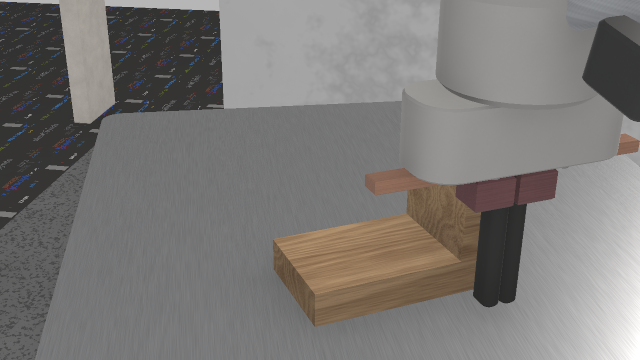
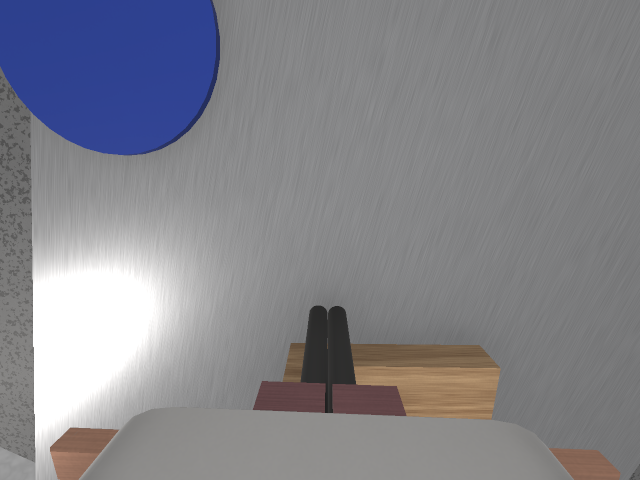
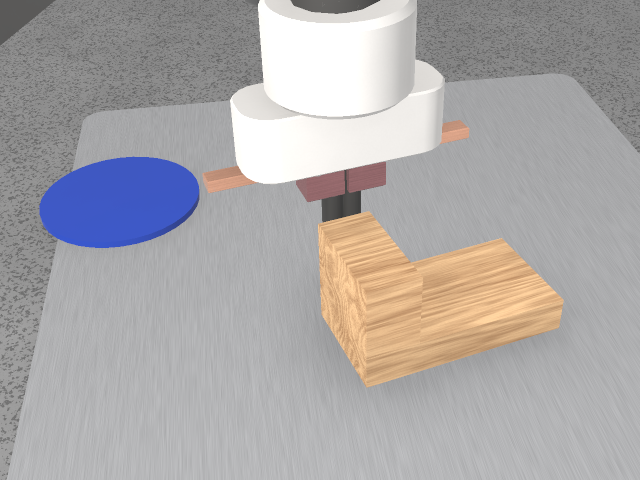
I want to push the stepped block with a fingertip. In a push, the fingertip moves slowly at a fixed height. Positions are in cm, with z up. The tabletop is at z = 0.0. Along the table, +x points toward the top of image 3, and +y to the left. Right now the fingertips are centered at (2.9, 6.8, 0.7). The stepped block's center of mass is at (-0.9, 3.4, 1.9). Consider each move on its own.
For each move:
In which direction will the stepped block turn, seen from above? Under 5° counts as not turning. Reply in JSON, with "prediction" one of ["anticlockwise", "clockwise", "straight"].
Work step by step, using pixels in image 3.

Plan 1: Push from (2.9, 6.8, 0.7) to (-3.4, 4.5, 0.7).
Center of mass: (415, 299)
Path: (342, 270) to (394, 352)
Looking along the push, its line passes 1.9 cm right of the center of mass.
Pushing on the right turns it counterclockwise.
Answer: {"prediction": "anticlockwise"}

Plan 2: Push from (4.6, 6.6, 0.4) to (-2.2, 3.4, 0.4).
Center of mass: (415, 299)
Path: (345, 255) to (415, 339)
Looking along the push, its line passes 0.6 cm right of the center of mass.
Pushing on the right turns it counterclockwise.
Answer: {"prediction": "anticlockwise"}

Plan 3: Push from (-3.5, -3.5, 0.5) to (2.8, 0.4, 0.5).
Center of mass: (415, 299)
Path: (568, 353) to (465, 272)
Looking along the push, its line passes 4.5 cm right of the center of mass.
Pushing on the right turns it counterclockwise.
Answer: {"prediction": "anticlockwise"}

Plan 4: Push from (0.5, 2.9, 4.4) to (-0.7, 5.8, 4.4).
Center of mass: (415, 299)
Path: (424, 237) to (364, 253)
Looking along the push, its line passes 1.1 cm right of the center of mass.
Pushing on the right turns it counterclockwise.
Answer: {"prediction": "anticlockwise"}

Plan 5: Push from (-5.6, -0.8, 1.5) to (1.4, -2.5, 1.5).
Center of mass: (415, 299)
Path: (521, 370) to (529, 272)
Looking along the push, its line passes 5.2 cm right of the center of mass.
Pushing on the right turns it counterclockwise.
Answer: {"prediction": "anticlockwise"}

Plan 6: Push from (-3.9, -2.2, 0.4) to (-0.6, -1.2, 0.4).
Center of mass: (415, 299)
Path: (541, 360) to (508, 314)
Looking along the push, its line passes 4.5 cm right of the center of mass.
Pushing on the right turns it counterclockwise.
Answer: {"prediction": "anticlockwise"}
